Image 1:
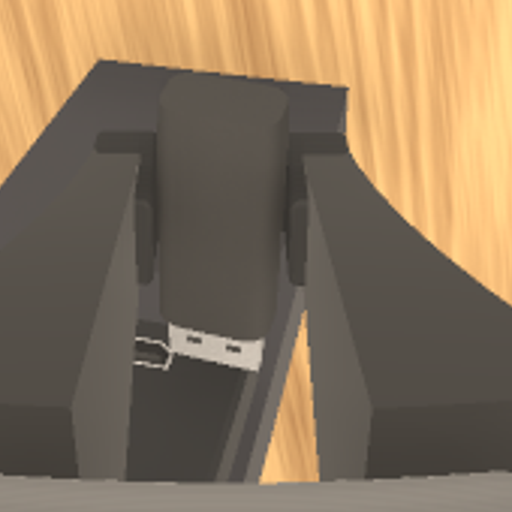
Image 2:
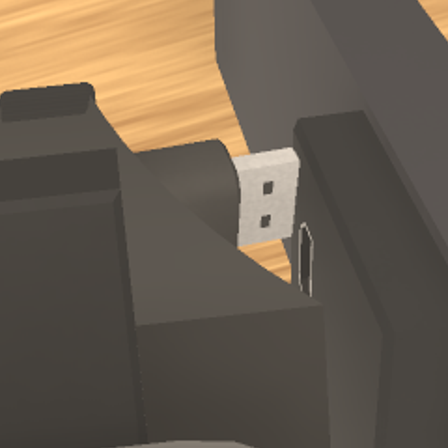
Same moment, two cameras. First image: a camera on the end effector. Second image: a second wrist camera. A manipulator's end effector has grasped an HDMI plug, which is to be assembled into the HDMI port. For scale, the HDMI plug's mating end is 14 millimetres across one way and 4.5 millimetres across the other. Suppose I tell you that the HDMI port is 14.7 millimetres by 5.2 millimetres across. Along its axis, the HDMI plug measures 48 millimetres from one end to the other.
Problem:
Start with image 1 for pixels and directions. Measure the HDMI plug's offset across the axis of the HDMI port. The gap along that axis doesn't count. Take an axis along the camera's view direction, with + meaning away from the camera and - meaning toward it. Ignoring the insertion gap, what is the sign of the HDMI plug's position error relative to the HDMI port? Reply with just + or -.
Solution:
-

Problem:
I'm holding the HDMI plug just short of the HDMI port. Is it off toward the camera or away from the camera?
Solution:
It's off toward the camera.

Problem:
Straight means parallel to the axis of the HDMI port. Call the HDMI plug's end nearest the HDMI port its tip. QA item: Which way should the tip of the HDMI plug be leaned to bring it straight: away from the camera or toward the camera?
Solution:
The tip should be leaned 7° toward the camera.

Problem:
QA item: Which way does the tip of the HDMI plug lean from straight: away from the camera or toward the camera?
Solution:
The tip leans 7° away from the camera.

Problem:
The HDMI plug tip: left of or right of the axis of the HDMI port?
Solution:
Right

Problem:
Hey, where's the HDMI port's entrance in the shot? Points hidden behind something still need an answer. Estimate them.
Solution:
(125, 348)

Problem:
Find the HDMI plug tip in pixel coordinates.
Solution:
(217, 352)

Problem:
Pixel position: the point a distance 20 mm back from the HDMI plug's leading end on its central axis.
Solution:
(219, 260)

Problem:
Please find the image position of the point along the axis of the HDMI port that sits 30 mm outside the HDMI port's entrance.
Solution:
(116, 192)

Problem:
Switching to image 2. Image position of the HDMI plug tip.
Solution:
(290, 187)

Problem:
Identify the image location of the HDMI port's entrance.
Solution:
(305, 266)

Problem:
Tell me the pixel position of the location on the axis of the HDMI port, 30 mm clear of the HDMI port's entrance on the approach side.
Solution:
(98, 295)

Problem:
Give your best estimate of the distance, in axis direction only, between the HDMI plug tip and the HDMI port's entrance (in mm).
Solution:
2.3

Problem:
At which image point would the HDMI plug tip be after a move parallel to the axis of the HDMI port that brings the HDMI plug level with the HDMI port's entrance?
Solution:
(307, 185)

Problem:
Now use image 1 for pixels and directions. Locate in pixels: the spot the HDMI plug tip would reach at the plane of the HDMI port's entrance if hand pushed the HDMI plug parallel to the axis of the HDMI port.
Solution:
(217, 363)

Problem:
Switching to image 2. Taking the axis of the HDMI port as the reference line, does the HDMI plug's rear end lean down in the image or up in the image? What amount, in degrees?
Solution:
3° down

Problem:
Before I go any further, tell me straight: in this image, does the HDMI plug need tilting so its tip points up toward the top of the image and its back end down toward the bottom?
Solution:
No
